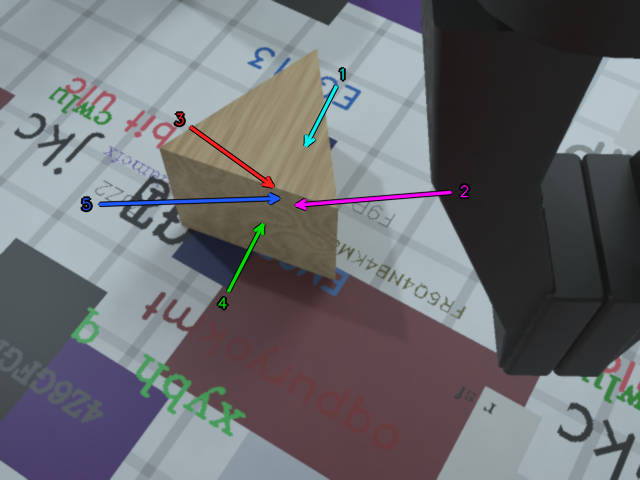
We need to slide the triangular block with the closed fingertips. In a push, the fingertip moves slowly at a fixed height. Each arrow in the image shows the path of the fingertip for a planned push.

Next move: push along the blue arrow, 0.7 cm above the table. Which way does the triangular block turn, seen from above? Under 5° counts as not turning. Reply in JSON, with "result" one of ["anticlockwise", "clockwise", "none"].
{"result": "anticlockwise"}
